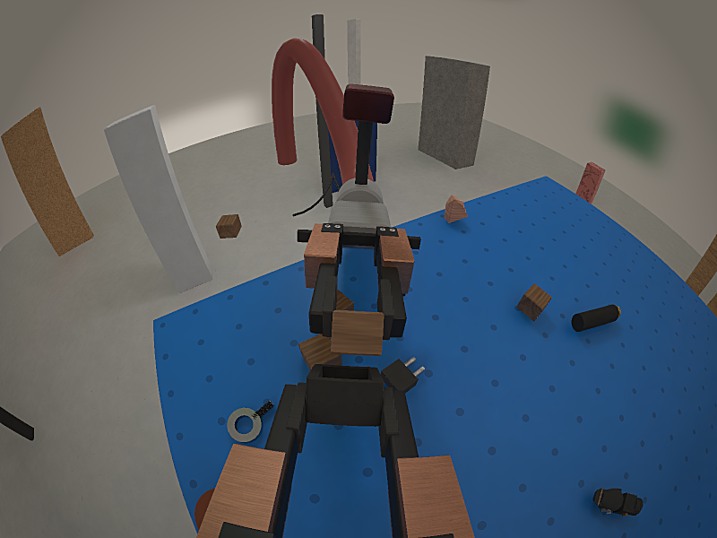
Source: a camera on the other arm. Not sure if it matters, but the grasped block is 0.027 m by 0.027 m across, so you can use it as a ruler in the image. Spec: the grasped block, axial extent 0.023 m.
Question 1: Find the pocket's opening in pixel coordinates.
[345, 372]

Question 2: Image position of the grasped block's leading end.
[355, 351]

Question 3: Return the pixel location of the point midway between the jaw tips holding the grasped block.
[357, 326]

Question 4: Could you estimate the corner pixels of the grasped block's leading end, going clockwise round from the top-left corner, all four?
[334, 347], [375, 349], [379, 355], [332, 353]

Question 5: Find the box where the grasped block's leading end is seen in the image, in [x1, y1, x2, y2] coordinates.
[332, 347, 379, 355]

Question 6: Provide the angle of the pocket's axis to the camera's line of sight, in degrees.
77°

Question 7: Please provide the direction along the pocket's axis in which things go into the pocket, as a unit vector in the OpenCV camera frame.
[-0.05, 0.99, -0.14]

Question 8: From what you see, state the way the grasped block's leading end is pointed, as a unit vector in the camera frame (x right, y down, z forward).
[-0.05, 0.99, -0.14]

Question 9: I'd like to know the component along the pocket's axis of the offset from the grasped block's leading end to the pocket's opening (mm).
11.7 mm

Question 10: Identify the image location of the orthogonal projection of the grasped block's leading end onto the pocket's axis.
[346, 352]

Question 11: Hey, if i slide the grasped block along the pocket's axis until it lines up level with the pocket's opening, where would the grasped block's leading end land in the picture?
[354, 371]

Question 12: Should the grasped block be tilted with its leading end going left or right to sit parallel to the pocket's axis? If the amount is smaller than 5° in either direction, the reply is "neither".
neither

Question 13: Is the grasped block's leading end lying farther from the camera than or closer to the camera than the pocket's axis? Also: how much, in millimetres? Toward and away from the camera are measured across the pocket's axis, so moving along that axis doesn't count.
Can't tell exactly from this view: probably between 3.0 mm closer and 8.0 mm farther. I'd look again from closer, or from another side.

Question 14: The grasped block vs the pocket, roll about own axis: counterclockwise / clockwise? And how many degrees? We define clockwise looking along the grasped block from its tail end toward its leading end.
0°

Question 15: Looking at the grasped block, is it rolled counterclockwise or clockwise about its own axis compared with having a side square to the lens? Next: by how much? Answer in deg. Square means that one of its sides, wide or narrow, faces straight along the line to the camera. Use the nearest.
counterclockwise, 2°

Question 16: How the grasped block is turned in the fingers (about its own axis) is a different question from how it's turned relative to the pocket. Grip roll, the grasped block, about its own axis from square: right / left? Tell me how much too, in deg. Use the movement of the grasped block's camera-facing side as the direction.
0°
